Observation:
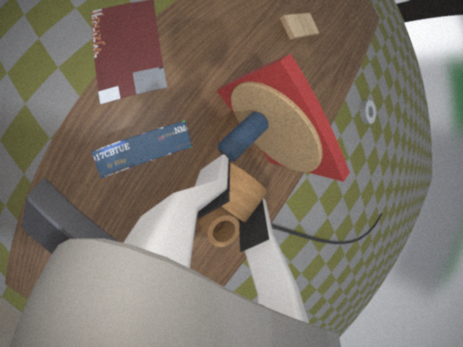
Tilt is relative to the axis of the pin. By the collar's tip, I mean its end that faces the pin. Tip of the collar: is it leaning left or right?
Left.
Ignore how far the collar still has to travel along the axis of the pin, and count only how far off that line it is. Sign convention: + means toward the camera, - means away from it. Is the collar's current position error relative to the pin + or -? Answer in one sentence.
The error is +.
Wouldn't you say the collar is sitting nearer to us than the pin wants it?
Yes
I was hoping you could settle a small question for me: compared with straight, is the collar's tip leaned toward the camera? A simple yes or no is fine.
Yes
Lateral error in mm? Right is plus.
18.8 mm
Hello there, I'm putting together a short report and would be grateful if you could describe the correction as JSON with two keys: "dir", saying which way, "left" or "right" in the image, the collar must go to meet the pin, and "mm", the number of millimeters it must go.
{"dir": "left", "mm": 18.8}
